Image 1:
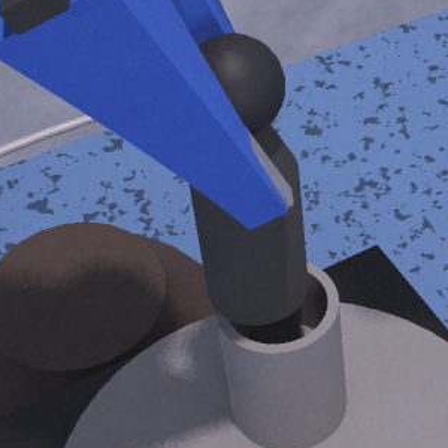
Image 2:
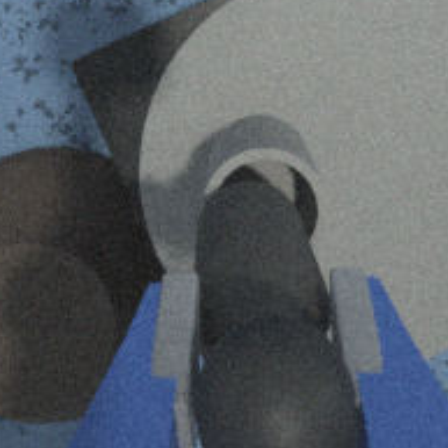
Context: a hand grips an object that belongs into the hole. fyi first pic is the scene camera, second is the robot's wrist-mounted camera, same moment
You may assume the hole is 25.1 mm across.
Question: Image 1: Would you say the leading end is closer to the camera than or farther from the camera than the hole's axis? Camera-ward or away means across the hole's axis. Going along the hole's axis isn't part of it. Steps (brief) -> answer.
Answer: Image 1: leading end at (258, 286), hole at (276, 303)
Image 2: leading end at (249, 232), hole at (265, 211)
Let g be the gap along the axis, d the offset away from image 1's camera, and s the offset to the right in image 1
s ≈ -4.0 mm
In image 1 it looks 4.9 mm out along the axis: 0.65 g + 0.76 d + 0.01 s = 4.9
In image 2 it looks -4.4 mm across the axis (right is positive): -1.0 d + 0.08 s = -4.4
Solving: g = 2.8 mm, d = 4.1 mm
Answer: farther

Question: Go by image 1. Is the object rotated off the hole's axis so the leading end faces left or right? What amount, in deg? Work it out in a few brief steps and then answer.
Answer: Leading end at (258, 286)
50 mm back along its center line: (239, 141)
If it were straight, that would be at (236, 136)
The difference has a component of 2.3 px right
At about 4.57 px/mm, that's 2.3 / 4.57 = 0.5 mm
Its back end leans asin(0.5 / 50) = 1° that way, so its leading end points left
Answer: 1° left

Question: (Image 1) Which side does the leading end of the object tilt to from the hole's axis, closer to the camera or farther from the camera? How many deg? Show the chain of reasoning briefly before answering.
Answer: If it were straight, the object would be seen about 41° from end-on
It's seen about 39° from end-on
Its back end leans 41 - 39 = 2° closer to the camera, so its leading end points farther from the camera
Answer: 2° farther
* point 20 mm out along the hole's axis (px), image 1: (269, 248)
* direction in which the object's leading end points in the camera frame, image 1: [0.08, 0.69, 0.72]
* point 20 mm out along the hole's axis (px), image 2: (269, 243)
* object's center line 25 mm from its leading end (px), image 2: (256, 277)
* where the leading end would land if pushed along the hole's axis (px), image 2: (249, 228)
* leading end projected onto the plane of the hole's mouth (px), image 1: (259, 293)

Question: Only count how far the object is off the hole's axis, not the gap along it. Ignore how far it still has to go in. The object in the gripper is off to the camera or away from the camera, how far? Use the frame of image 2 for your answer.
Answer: Away from the camera, 3.8 mm.

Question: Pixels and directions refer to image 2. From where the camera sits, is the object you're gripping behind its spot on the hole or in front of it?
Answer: Behind
